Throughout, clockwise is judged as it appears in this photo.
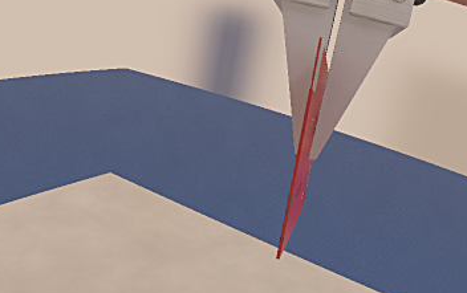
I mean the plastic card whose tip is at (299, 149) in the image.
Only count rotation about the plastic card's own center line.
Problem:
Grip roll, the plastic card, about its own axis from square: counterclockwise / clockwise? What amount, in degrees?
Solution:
2° counterclockwise
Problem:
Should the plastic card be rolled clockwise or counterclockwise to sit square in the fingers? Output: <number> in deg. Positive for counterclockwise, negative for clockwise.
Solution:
-2
